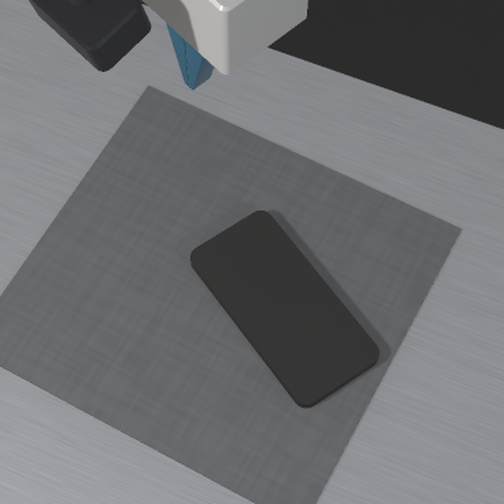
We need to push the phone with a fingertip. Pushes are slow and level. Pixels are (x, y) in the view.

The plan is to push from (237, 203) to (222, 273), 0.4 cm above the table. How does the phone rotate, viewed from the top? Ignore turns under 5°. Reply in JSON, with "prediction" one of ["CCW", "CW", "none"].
{"prediction": "CCW"}
